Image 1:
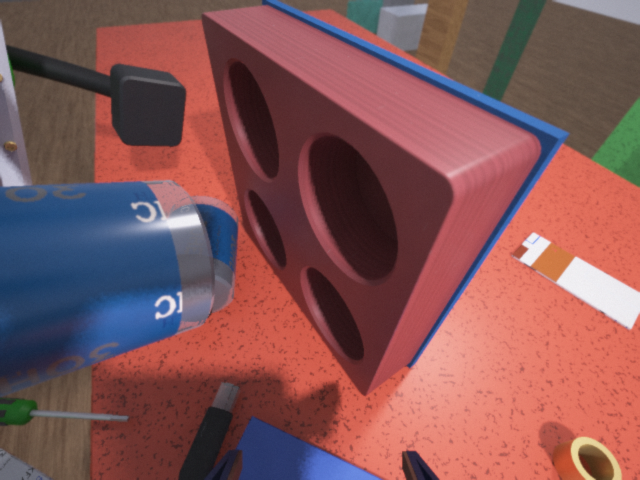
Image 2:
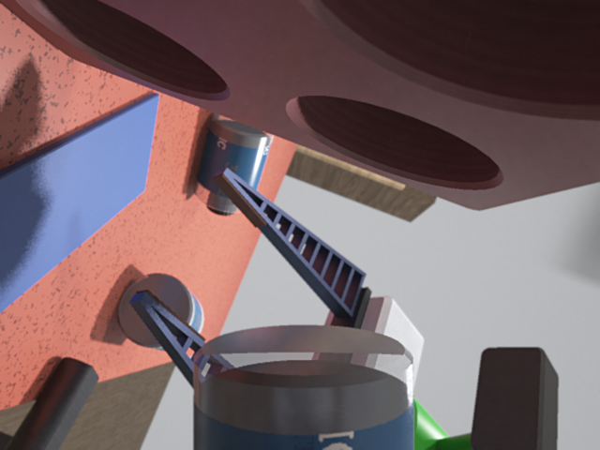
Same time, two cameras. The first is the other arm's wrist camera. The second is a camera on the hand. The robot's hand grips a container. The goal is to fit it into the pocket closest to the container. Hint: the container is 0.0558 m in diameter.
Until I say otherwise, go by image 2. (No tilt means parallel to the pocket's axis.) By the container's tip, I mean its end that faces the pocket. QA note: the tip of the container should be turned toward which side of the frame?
Right
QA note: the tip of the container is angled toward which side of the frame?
Left
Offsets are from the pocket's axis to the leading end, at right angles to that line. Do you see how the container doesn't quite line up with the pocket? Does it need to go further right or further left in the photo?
It needs to go further right.
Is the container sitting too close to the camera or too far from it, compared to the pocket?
Too close
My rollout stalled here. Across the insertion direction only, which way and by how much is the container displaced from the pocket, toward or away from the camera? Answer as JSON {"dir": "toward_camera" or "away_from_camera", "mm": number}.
{"dir": "toward_camera", "mm": 18}
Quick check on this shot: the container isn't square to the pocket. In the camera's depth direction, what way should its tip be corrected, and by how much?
Away from the camera, 5°
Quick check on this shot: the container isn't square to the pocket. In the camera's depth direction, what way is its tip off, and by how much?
Toward the camera, 5°
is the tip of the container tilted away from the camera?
no
